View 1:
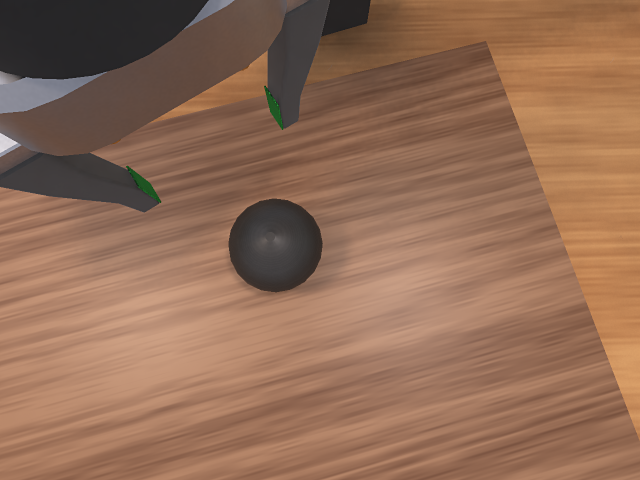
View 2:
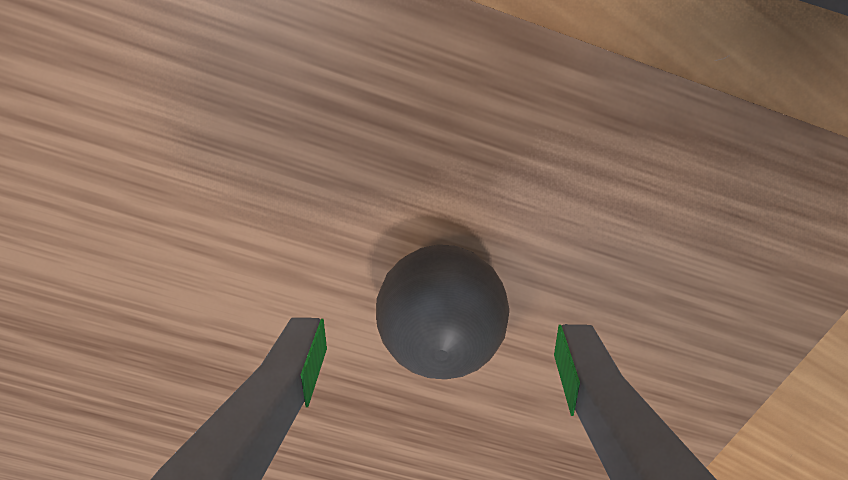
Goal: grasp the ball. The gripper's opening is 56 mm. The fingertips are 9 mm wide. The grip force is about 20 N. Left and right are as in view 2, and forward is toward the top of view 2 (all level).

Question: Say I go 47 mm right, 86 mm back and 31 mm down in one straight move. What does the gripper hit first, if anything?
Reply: Nothing
